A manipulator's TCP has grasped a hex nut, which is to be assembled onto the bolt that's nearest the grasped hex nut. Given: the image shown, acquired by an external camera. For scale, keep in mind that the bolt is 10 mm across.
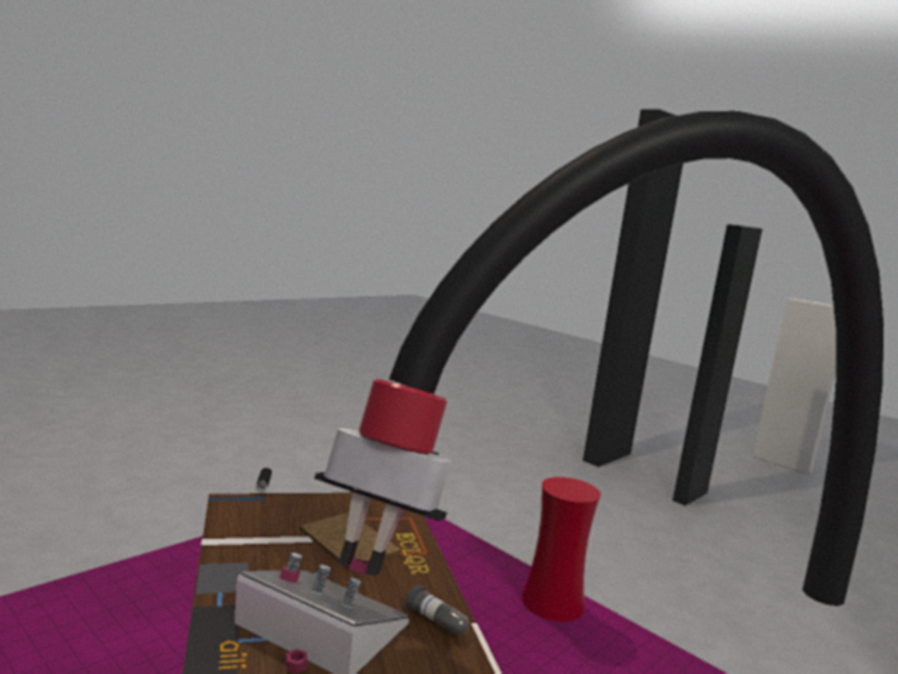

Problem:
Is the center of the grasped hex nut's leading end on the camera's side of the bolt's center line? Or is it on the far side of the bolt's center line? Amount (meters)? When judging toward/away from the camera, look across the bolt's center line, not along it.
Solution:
Unclear from this view: probably between 0.0060 m to the camera's side and 0.0210 m to the far side. I'd look again from closer, or from another side.
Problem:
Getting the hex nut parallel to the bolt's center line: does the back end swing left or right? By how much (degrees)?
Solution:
0.0°
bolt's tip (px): (355, 579)
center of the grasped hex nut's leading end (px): (358, 571)
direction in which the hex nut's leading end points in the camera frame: [-0.30, 0.94, -0.17]
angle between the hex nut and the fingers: 6.0°
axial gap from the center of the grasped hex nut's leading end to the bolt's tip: 0.0074 m
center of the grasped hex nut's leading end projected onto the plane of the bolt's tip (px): (355, 579)
